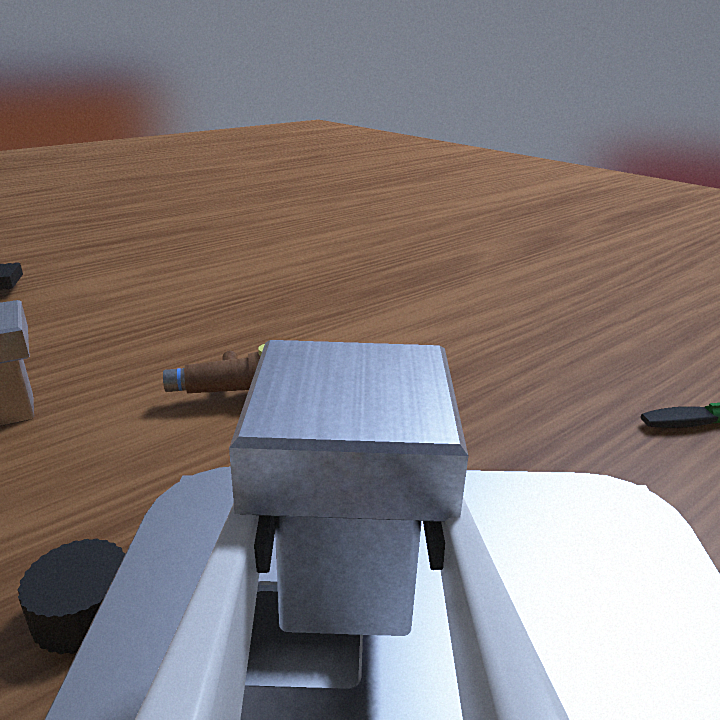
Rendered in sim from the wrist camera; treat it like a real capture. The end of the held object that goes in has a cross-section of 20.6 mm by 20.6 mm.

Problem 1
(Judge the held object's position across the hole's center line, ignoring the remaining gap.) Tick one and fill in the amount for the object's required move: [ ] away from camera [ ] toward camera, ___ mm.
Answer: Away from camera, 1.0 mm
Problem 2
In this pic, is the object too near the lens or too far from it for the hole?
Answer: Too near
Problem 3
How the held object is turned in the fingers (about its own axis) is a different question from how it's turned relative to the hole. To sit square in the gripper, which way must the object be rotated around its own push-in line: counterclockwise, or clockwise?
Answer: It must be rotated counterclockwise, by 2 degrees.
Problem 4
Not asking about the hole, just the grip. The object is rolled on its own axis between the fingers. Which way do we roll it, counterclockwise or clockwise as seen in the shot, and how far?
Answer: Counterclockwise, 2°
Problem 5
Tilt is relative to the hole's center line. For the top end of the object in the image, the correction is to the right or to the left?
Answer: left
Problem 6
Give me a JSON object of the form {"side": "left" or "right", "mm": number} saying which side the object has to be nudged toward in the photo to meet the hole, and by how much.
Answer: {"side": "left", "mm": 8.3}
